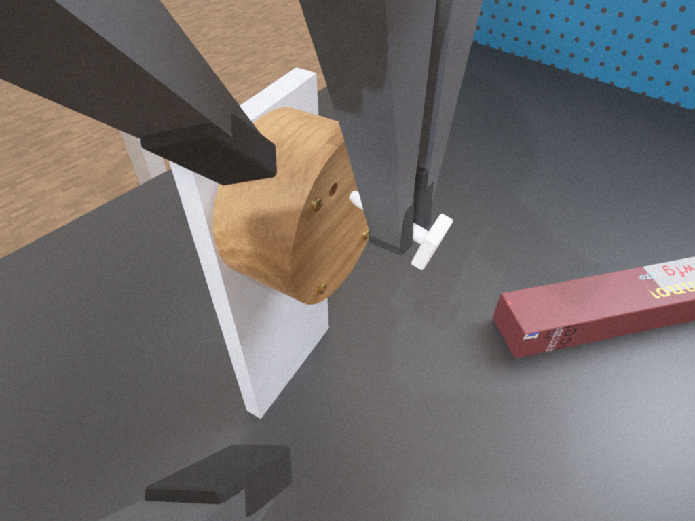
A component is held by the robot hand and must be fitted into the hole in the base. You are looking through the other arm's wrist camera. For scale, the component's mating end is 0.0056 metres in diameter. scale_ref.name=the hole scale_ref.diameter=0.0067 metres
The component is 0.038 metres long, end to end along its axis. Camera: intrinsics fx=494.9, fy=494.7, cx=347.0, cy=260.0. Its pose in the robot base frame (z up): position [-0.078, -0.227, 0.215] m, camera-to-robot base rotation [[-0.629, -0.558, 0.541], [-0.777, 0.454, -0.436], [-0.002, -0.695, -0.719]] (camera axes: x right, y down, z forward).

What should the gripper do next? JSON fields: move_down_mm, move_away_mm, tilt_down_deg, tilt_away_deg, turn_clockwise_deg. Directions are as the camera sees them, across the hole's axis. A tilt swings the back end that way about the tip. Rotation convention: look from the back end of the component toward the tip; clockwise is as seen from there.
{"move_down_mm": 1.0, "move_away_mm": 0.9, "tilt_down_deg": -10, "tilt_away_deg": -10, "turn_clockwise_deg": 0}
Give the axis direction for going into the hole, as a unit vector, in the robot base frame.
[0.94, 0.35, 0.00]
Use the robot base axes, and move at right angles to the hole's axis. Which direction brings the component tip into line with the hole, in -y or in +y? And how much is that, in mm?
0.1 mm +y
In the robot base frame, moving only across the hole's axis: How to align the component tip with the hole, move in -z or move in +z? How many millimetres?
1.4 mm -z
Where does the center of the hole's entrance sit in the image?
(333, 191)
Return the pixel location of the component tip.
(351, 194)
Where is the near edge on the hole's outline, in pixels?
(330, 189)
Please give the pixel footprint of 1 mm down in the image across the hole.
2.6
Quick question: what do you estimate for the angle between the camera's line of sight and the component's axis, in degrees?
77
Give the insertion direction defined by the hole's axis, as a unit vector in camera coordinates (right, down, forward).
[-0.86, -0.36, 0.35]
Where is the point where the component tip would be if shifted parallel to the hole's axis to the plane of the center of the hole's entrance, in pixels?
(333, 188)
